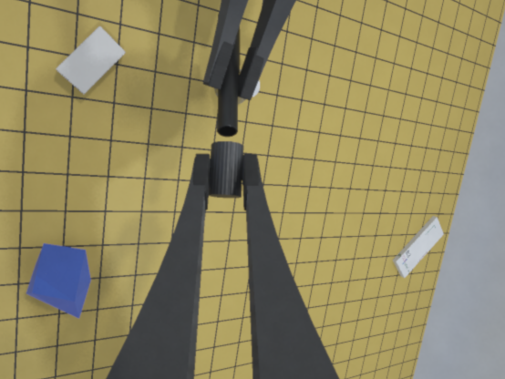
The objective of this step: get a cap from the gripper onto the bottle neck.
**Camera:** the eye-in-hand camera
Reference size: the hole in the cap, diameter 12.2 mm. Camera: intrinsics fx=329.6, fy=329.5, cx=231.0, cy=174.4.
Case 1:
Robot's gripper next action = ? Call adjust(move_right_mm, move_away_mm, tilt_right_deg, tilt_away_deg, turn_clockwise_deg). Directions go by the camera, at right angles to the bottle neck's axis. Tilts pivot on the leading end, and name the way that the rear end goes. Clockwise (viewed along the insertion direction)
adjust(-0.1, -1.9, 2, -17, 0)
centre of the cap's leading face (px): (227, 145)
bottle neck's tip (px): (227, 131)
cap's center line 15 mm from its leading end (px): (226, 173)
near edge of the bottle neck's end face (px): (227, 125)
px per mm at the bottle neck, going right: 1.9
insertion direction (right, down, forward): [0.00, -0.89, 0.45]
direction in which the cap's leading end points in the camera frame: [0.05, -0.98, 0.17]
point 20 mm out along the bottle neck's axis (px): (227, 164)
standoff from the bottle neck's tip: 7 mm
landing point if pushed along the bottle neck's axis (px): (227, 133)
